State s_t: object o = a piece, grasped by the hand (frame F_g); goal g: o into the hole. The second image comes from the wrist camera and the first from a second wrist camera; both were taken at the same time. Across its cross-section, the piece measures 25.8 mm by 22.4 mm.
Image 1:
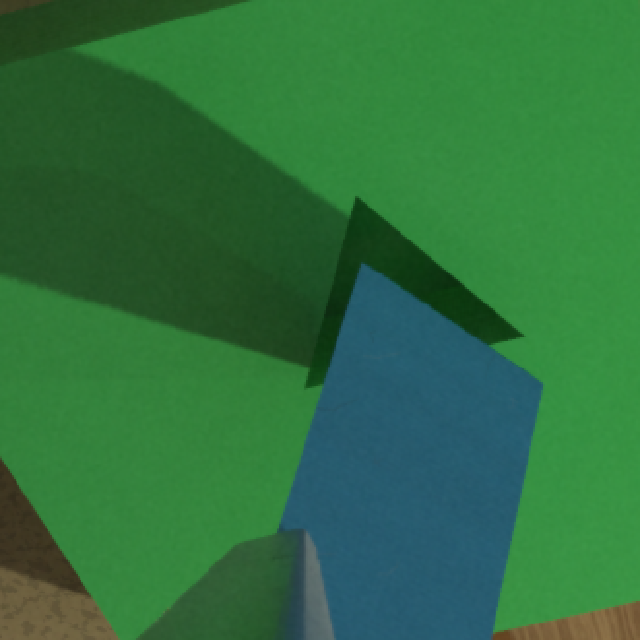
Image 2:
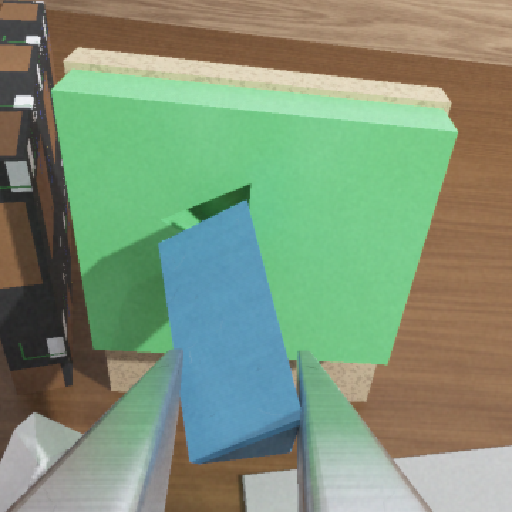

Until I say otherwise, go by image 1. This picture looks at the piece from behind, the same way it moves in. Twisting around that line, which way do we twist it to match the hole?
Clockwise.
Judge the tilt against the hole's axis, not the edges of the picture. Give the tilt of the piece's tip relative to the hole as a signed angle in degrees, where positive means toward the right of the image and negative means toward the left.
+15.2°
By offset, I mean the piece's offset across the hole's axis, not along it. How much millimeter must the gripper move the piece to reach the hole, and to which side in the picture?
2 mm to the left
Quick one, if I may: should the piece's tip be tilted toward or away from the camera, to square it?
Away
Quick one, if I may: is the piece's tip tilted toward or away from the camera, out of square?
Toward
